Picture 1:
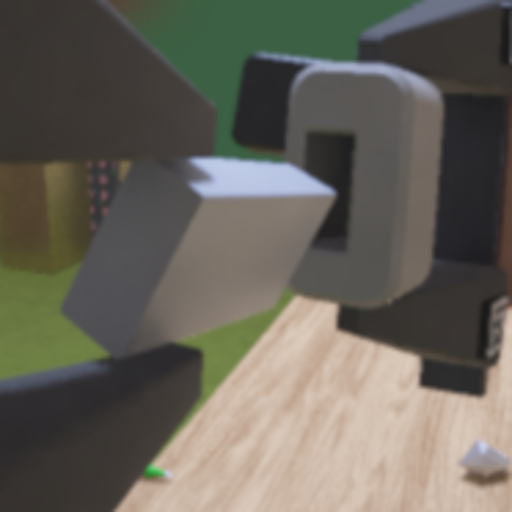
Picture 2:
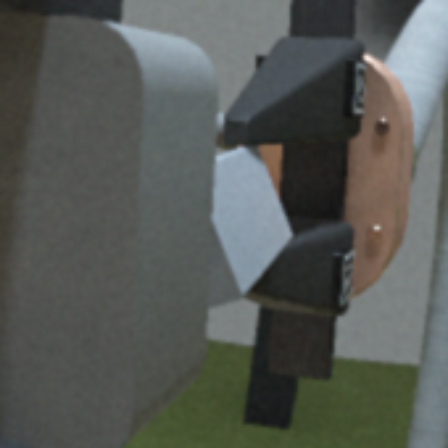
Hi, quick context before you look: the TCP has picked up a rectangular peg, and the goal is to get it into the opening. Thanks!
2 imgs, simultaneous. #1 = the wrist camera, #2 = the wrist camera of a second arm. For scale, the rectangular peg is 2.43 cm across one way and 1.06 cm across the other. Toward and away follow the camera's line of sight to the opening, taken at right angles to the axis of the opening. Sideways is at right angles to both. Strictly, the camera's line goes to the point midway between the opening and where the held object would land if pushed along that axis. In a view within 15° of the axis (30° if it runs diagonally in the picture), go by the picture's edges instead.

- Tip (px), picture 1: [279, 237]
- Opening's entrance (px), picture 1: [324, 191]
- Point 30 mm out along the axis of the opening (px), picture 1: [256, 197]
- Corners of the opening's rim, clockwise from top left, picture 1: [304, 130], [353, 134], [344, 253], [295, 246]
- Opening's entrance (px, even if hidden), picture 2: [145, 229]
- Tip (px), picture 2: [190, 243]
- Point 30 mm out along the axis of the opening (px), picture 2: [216, 202]
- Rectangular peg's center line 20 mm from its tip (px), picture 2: [221, 221]
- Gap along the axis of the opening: 25.2 mm
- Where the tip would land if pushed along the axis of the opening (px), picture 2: [126, 274]
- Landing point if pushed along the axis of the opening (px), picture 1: [333, 226]
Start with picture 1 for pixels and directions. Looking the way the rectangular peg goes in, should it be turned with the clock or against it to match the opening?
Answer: Against it
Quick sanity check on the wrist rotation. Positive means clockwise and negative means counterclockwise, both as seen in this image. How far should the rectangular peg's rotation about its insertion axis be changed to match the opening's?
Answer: -24°
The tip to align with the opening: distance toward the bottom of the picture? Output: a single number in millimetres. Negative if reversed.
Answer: -7.4
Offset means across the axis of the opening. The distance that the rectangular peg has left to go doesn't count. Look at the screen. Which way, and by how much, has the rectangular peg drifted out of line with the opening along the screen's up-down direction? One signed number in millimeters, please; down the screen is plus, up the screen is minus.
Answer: +7.4 mm
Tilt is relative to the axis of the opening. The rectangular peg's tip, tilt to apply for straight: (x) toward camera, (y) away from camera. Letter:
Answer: x
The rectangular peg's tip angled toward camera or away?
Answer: away
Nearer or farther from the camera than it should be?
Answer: nearer
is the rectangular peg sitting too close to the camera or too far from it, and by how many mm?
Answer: too close to the camera, 0.8 mm
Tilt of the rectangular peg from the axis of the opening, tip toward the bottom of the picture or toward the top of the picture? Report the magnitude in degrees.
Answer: Down, 1 degree
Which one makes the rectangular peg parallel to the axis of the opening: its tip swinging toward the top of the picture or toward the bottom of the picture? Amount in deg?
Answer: Up, 1 degree
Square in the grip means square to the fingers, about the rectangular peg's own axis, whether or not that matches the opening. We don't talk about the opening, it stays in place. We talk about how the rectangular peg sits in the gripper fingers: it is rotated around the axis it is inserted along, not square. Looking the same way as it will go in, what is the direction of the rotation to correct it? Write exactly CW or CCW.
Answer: CCW
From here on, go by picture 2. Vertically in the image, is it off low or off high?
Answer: Low
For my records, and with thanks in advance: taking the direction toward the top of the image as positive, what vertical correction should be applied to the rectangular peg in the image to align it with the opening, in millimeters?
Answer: +4.8 mm
